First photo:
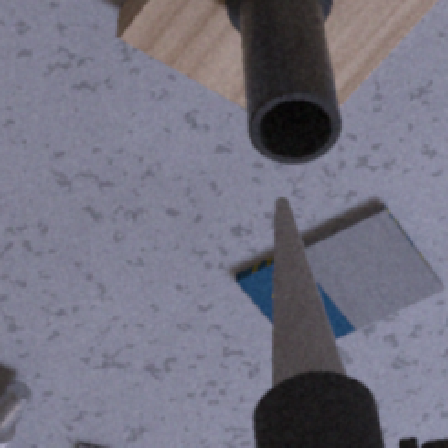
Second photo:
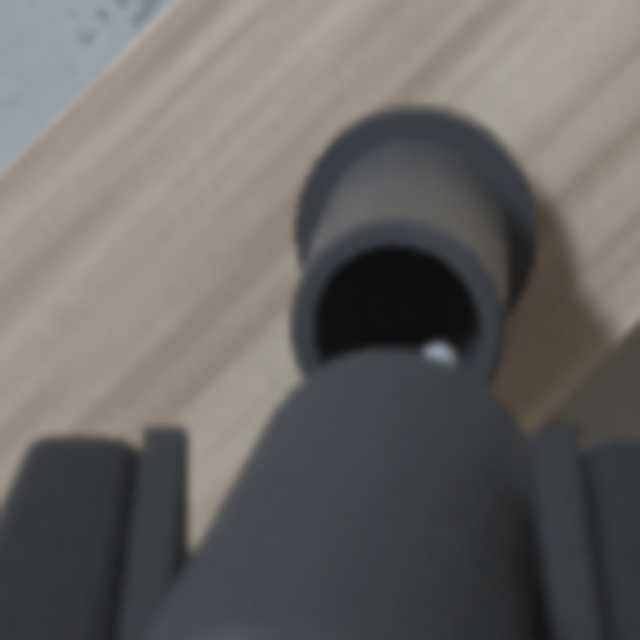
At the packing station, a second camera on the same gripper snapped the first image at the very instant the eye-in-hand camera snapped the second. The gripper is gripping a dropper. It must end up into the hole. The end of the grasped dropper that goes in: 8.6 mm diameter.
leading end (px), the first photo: (281, 202)
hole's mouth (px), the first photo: (295, 129)
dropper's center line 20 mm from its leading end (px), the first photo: (301, 327)
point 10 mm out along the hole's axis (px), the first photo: (301, 179)
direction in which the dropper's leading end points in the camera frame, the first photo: [-0.10, -0.55, 0.83]
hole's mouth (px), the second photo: (396, 329)
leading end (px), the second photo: (439, 362)
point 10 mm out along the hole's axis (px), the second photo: (388, 368)
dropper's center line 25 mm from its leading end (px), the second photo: (405, 467)
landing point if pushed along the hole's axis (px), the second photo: (445, 314)
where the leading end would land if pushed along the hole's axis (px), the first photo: (275, 138)
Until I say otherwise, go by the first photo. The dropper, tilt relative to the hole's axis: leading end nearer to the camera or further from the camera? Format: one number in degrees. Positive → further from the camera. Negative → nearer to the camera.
-1
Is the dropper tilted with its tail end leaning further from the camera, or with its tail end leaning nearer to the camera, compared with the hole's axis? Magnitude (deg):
further, 1°
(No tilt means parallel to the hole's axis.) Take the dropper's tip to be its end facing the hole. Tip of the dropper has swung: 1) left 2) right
1
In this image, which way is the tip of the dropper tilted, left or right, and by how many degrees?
Left, 2 degrees
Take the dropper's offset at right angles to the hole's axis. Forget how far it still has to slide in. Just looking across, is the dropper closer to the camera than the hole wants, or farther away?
farther away
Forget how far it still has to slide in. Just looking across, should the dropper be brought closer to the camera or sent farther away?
closer
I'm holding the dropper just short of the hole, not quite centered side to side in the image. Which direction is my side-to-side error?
Leftward.
